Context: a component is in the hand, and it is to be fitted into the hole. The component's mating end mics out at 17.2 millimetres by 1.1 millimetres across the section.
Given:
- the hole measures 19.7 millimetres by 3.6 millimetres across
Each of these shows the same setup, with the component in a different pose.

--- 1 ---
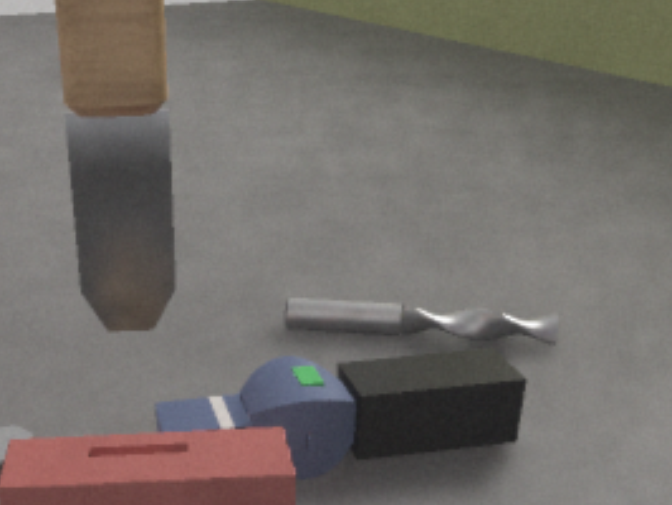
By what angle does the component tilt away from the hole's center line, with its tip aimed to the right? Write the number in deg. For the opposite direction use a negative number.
0
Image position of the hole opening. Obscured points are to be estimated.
(138, 449)
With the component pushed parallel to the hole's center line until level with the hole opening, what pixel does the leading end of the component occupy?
(138, 449)

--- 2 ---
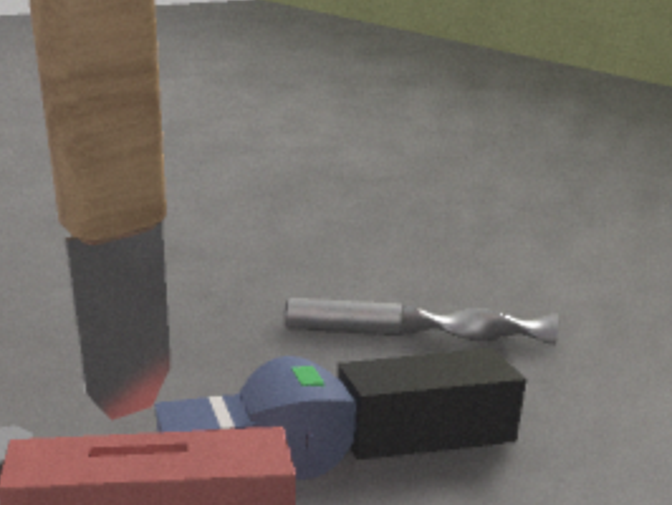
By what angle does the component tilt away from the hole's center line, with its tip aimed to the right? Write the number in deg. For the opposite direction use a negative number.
1
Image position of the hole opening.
(138, 449)
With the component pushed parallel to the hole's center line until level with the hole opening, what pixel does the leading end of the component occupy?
(134, 456)
